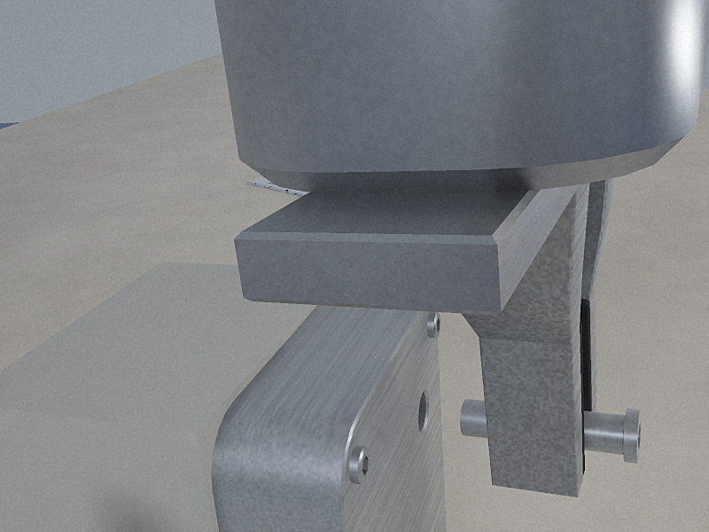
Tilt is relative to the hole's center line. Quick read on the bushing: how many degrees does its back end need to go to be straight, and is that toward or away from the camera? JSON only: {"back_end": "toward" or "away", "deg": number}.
{"back_end": "away", "deg": 6}
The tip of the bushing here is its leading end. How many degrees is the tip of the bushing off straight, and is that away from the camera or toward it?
6°, away from the camera
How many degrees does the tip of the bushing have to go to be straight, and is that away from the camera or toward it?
6°, toward the camera
